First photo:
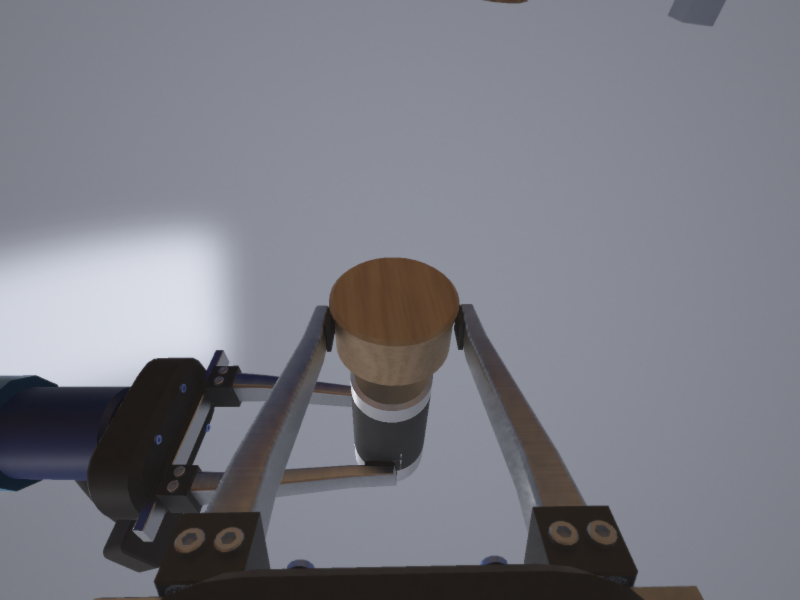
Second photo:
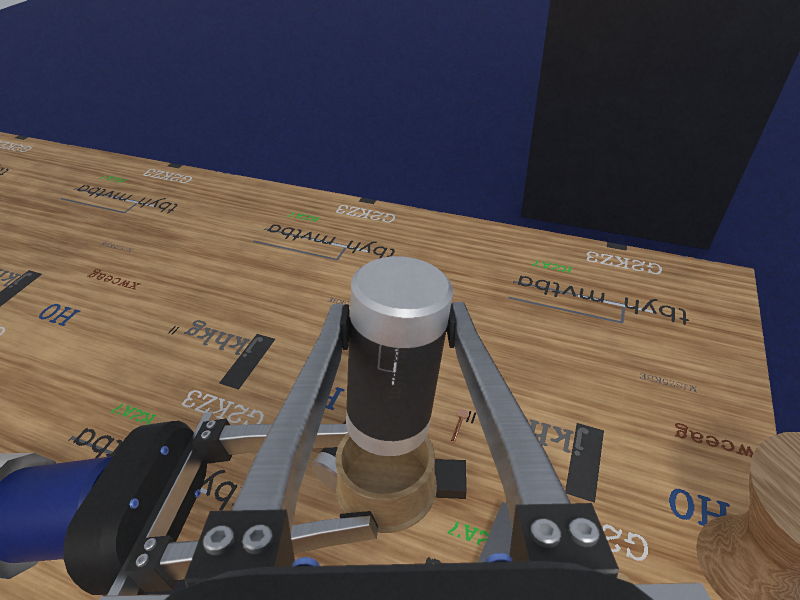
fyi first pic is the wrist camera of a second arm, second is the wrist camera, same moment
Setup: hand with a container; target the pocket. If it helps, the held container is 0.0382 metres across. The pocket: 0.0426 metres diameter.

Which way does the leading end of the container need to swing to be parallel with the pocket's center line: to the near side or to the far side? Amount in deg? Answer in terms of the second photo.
Near side, 1°

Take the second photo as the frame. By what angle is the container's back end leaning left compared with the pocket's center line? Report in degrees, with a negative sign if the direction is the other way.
-6
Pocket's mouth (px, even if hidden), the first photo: [393, 341]
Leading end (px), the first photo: [391, 372]
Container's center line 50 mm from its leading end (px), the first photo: [389, 425]
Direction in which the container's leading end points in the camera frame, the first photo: [0.04, -0.67, -0.74]
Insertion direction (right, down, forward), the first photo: [0.04, -0.74, -0.68]
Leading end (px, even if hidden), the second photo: [387, 424]
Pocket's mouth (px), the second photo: [385, 455]
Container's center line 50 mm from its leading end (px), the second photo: [396, 343]
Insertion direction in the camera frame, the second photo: [0.01, 0.81, 0.59]
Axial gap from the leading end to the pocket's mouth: 22.5 mm
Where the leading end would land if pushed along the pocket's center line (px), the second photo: [388, 455]
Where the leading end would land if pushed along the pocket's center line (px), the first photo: [392, 338]

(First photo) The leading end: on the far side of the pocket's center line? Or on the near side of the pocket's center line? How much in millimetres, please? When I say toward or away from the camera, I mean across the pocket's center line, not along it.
Far side, 1.6 mm

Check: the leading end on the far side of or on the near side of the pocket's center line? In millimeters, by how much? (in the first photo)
Far side, 1.6 mm
